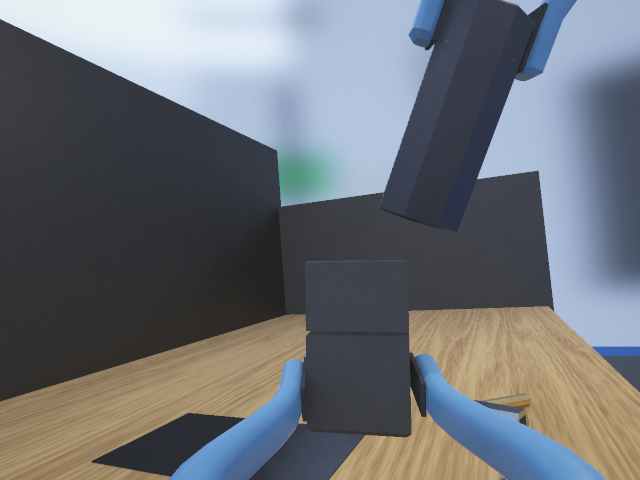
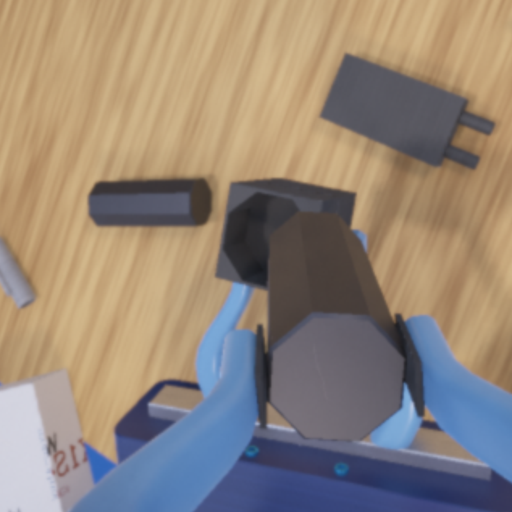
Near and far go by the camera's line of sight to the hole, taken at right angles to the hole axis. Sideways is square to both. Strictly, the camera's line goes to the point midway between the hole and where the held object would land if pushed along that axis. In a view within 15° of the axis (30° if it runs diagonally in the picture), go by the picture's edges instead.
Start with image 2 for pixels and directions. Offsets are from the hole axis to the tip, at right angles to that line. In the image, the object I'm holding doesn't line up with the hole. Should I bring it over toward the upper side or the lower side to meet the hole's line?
upper
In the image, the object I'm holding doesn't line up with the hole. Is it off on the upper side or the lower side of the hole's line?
lower
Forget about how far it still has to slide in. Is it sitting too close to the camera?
Yes
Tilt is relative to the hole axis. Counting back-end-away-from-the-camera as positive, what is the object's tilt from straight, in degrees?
-12 degrees
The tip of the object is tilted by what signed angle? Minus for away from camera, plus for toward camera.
-12°
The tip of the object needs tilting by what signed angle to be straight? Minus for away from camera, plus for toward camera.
+12°
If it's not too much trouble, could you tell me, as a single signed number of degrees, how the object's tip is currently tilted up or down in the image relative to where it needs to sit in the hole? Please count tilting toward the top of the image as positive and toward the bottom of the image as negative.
+19°
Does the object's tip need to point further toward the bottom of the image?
Yes
